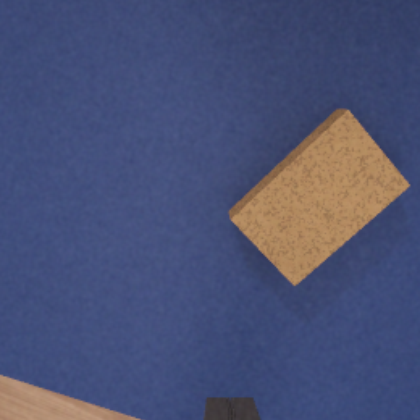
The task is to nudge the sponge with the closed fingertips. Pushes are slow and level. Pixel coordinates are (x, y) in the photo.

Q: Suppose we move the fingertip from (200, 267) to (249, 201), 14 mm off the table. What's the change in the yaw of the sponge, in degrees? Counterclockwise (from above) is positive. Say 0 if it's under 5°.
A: -15
